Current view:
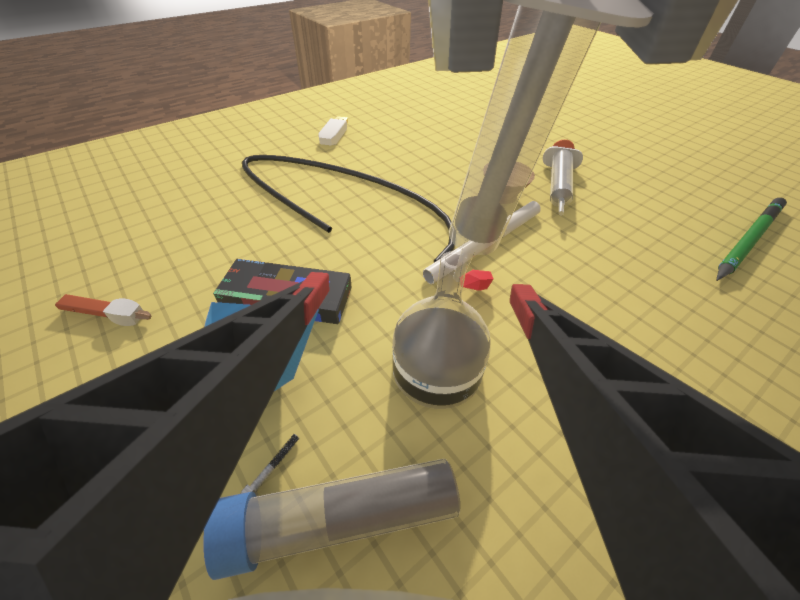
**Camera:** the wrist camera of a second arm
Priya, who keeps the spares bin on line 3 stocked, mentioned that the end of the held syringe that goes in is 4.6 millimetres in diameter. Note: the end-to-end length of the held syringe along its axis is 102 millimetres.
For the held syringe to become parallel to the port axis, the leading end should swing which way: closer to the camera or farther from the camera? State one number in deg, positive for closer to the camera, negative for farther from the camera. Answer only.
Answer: 3.6

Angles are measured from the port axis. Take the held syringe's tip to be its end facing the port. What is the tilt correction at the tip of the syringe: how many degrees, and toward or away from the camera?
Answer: 3.6° toward the camera

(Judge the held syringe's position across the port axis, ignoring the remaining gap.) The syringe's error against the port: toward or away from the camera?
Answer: Toward

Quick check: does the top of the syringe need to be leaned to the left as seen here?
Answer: Yes.

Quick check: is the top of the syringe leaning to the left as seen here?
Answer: No.

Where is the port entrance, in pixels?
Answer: (454, 259)

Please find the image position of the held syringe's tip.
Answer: (457, 278)

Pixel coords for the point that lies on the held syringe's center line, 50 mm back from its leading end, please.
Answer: (503, 159)

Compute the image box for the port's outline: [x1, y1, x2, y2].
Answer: [445, 253, 463, 265]

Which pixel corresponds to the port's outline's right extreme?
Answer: (463, 261)

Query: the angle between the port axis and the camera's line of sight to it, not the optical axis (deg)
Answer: 48.7°

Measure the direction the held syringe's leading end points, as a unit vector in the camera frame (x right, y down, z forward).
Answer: [-0.12, 0.60, 0.79]

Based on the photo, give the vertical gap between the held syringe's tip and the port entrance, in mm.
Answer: 1.1 mm

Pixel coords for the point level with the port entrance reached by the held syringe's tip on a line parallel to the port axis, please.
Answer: (457, 280)

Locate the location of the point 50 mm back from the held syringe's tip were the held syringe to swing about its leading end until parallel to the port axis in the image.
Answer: (480, 149)
